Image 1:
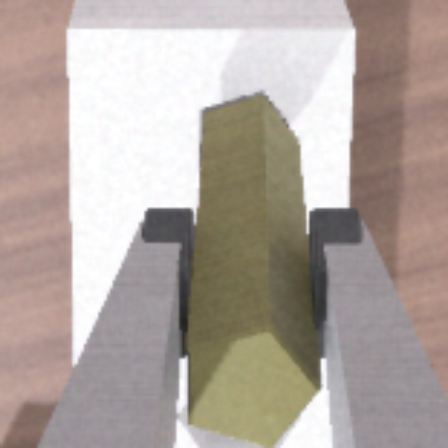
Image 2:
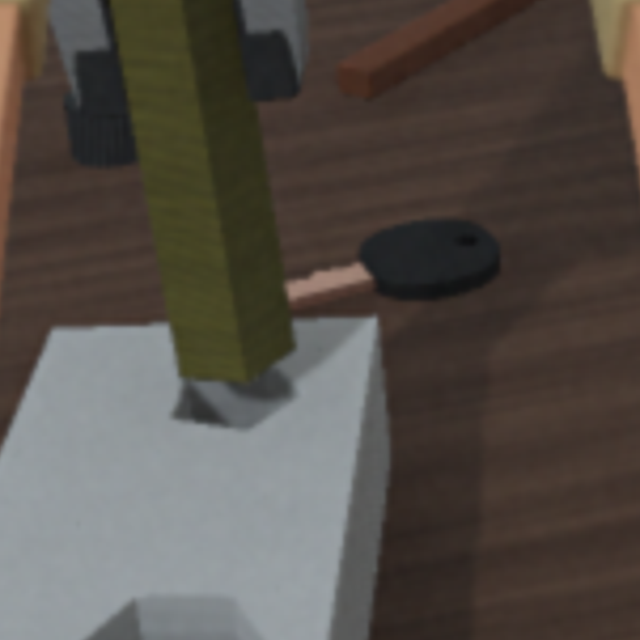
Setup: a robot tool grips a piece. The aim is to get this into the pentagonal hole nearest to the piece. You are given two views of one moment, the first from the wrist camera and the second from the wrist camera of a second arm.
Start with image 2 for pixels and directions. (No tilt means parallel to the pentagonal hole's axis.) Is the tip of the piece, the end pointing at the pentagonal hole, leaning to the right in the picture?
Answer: Yes
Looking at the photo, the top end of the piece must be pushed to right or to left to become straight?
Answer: right
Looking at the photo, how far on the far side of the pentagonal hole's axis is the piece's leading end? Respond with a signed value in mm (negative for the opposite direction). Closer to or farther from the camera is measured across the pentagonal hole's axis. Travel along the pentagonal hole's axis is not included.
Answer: 2
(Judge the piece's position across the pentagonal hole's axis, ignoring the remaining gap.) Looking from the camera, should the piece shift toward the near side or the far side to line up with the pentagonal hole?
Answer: Near side
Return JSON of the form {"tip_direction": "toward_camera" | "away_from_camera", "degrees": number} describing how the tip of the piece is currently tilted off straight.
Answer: {"tip_direction": "toward_camera", "degrees": 2}
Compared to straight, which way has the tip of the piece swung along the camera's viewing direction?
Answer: Toward the camera
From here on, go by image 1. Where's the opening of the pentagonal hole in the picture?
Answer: (244, 140)
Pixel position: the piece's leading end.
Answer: (247, 139)
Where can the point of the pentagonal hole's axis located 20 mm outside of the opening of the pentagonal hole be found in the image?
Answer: (251, 202)
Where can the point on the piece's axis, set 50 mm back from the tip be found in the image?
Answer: (247, 324)
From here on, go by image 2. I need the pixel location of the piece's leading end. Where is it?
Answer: (235, 358)
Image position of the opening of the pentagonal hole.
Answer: (235, 394)
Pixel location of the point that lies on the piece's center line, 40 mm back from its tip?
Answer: (185, 75)
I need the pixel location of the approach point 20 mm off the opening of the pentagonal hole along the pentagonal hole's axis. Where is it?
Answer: (218, 257)
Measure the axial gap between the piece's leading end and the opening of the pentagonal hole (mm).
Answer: 4 mm
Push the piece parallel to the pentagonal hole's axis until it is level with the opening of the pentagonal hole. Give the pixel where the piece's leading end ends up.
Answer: (238, 385)
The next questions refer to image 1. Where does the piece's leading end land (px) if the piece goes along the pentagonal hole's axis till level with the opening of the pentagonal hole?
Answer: (246, 128)
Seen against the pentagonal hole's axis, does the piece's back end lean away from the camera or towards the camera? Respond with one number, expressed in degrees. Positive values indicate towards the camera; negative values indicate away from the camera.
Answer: 1
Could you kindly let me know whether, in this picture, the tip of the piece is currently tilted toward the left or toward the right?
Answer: The tip is tilted toward the right.
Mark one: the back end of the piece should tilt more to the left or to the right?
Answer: right
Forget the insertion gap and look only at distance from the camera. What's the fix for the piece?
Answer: Move it away from the camera.
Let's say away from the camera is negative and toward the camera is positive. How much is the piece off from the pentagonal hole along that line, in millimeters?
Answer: +2 mm
